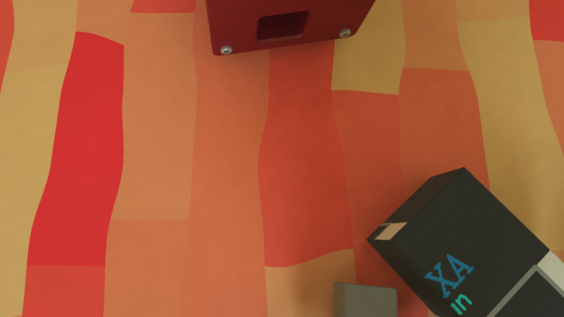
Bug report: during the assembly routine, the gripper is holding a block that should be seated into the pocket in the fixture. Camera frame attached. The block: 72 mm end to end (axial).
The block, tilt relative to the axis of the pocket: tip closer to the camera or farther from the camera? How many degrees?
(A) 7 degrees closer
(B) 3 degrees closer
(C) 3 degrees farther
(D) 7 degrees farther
D
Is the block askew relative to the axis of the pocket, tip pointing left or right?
right
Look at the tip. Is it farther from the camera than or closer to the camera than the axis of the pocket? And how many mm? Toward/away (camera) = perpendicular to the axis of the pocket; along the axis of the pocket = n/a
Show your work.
Tip at (363, 284), pocket at (282, 27)
Gap along the axis ≈ 91.9 mm
Pushed straight in, it lands at (306, 35)
Its miss has a component of 12.9 px farther from the camera
Scale that way ≈ 1.2 px/mm
Offset = 12.9 / 1.2 = 10.8 mm
So: farther, 10.8 mm
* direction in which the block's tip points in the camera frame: [0.09, -0.93, 0.34]
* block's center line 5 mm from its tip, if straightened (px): (367, 301)
